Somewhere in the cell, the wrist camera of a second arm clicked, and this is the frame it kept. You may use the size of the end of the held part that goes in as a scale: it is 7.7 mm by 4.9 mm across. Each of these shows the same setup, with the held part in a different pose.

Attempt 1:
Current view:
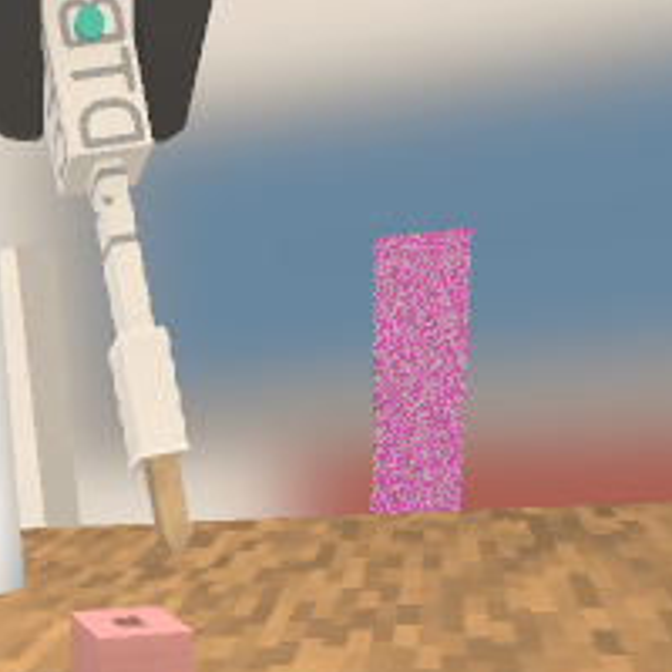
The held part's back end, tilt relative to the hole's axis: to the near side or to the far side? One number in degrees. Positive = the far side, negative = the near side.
15

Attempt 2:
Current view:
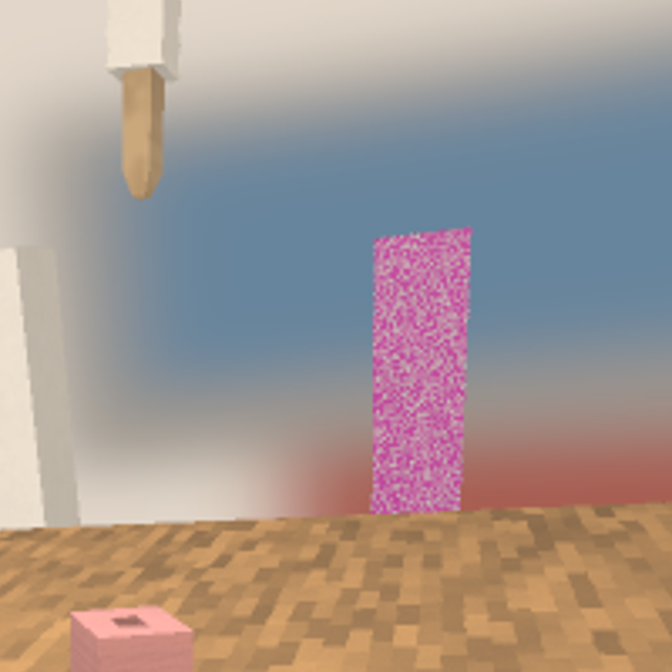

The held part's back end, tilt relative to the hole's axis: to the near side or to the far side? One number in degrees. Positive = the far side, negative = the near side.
2

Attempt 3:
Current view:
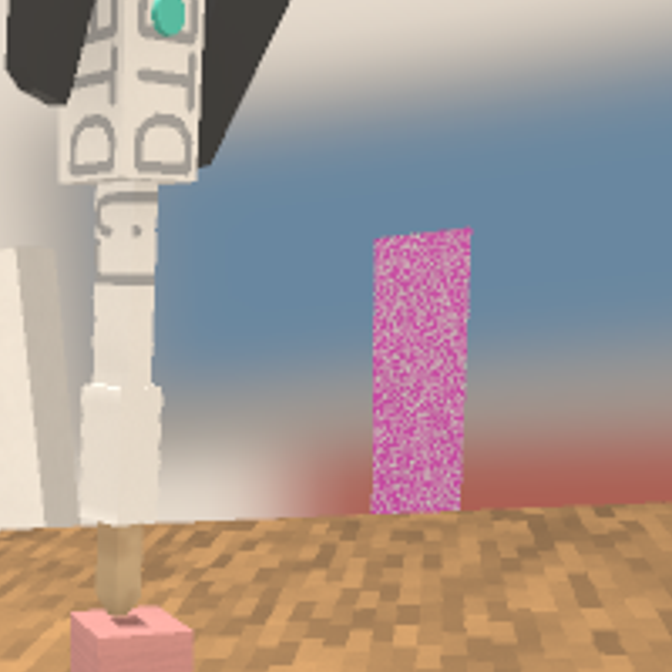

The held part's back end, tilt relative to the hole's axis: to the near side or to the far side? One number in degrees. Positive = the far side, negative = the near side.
-3

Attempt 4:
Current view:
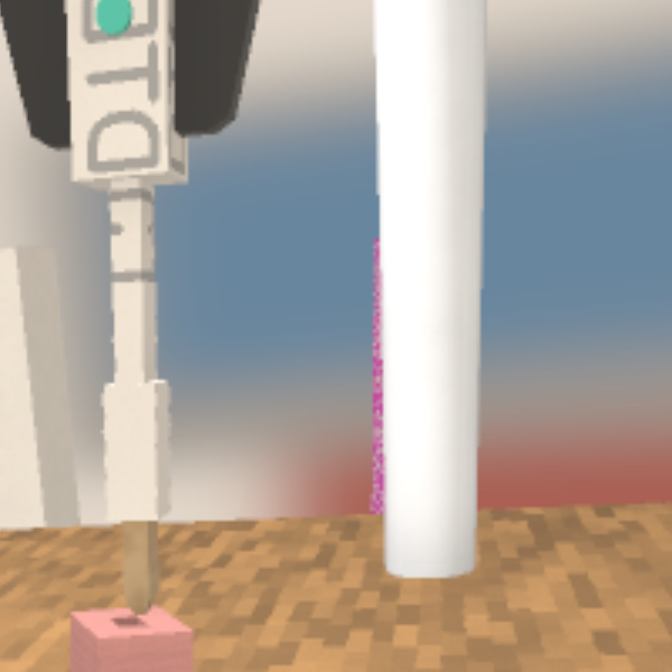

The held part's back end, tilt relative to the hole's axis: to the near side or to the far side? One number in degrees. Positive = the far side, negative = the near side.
-1

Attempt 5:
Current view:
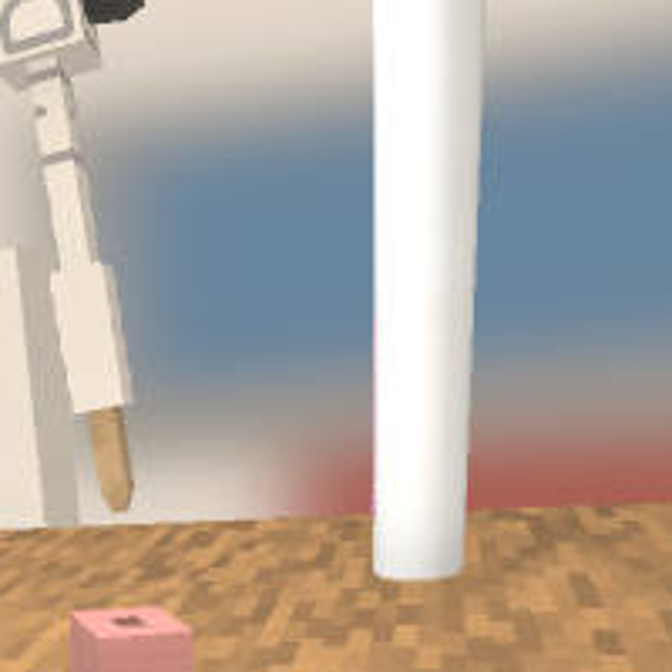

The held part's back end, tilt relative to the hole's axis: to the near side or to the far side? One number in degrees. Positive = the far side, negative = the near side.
4

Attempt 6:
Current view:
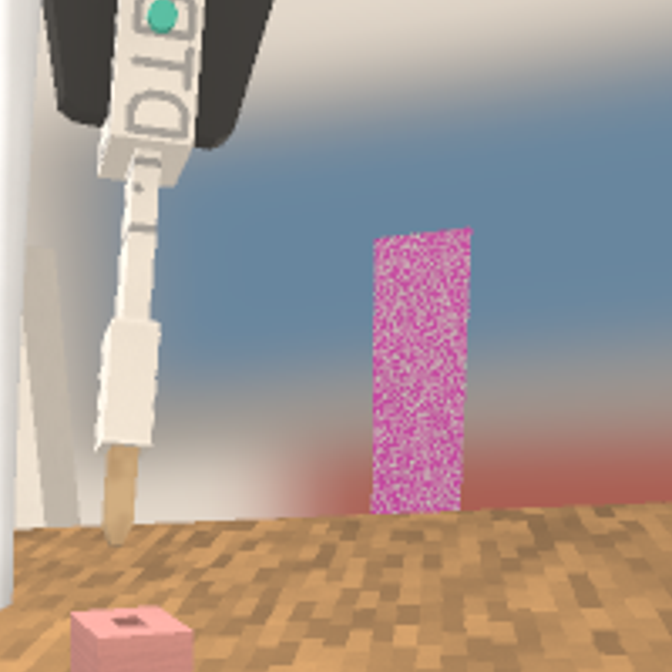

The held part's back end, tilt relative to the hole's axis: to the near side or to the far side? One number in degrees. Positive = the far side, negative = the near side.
18

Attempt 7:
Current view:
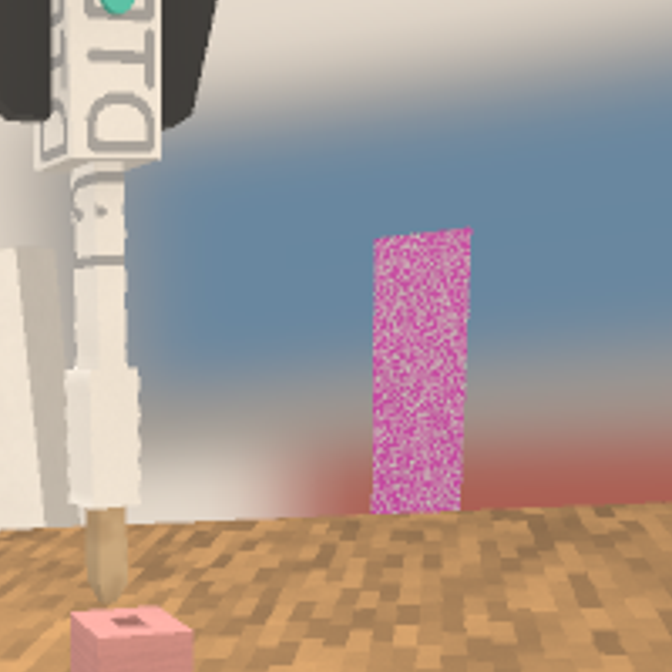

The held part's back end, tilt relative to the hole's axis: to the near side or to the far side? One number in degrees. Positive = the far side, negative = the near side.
-1

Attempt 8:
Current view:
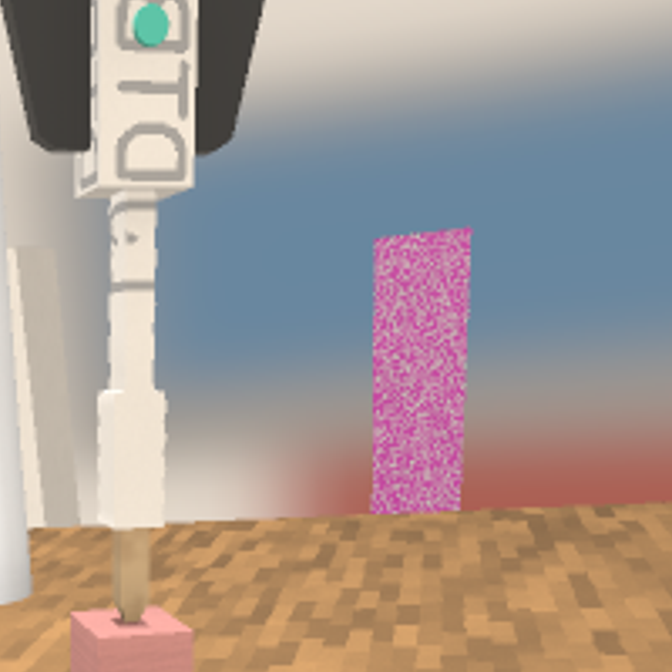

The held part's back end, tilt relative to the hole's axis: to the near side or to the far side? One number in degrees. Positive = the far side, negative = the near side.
0
